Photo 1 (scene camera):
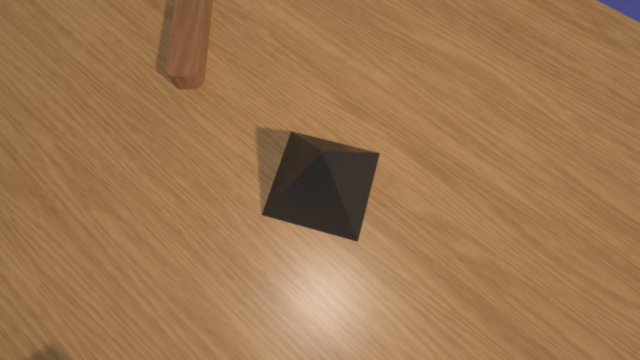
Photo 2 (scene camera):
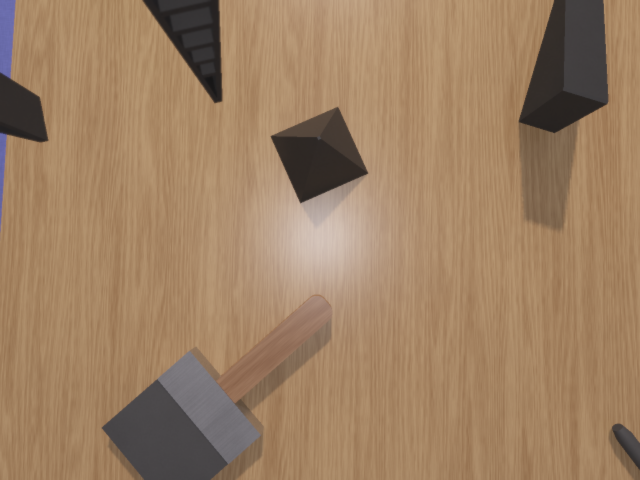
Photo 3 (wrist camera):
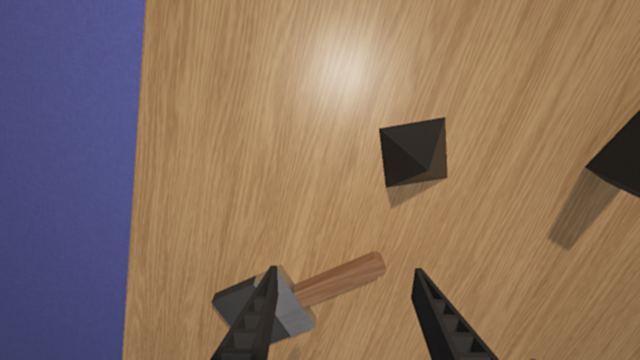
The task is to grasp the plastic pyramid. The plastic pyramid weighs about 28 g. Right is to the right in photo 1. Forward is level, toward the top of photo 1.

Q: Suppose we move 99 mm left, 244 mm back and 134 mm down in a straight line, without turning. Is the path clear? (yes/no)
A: no
